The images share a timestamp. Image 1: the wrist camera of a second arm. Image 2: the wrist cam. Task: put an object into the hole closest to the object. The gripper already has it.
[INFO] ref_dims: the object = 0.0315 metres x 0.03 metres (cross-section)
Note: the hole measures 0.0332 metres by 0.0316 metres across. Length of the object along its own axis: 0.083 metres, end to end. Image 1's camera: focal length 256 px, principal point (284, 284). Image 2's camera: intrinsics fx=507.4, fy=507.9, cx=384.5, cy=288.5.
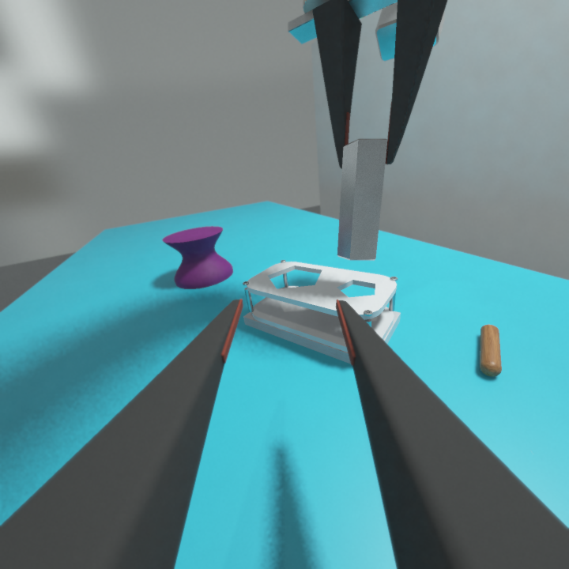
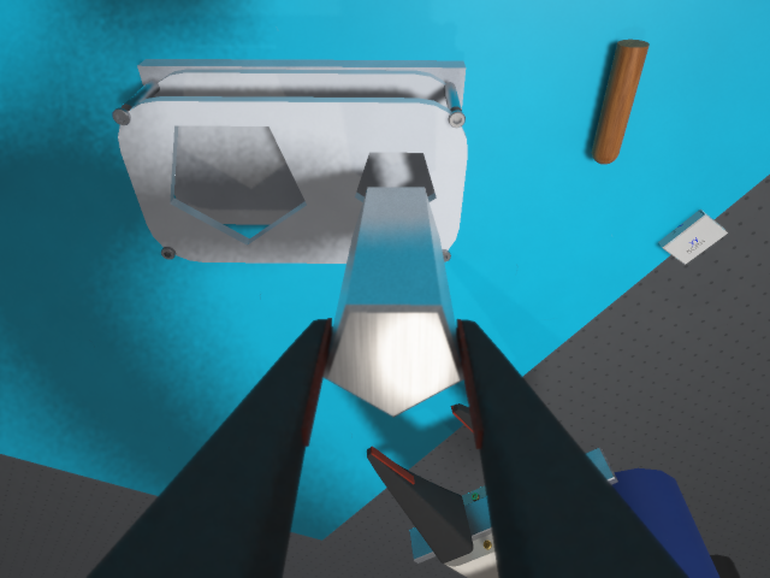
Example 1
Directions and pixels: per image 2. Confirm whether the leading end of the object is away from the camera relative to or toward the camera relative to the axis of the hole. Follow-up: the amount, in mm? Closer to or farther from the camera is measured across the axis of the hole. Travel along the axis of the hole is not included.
toward, 0.4 mm
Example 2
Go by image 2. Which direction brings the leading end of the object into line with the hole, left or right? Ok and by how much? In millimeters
0.0 mm
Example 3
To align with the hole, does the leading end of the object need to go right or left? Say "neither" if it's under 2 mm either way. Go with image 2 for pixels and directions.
neither
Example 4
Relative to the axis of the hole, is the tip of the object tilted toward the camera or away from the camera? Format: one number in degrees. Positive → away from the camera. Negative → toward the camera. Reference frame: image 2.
12.2
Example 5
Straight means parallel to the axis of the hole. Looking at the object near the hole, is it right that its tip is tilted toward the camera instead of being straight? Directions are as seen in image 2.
No
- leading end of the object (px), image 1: (357, 257)
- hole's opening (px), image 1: (357, 288)
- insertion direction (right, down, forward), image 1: [0.12, 0.90, 0.43]
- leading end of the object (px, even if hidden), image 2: (395, 222)
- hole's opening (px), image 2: (395, 185)
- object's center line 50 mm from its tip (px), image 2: (394, 289)
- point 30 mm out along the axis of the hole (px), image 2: (395, 227)
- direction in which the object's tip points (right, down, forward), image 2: [0.03, -0.47, 0.88]
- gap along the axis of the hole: 27.4 mm
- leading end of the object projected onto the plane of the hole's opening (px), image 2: (395, 184)
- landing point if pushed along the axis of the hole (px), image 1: (357, 288)
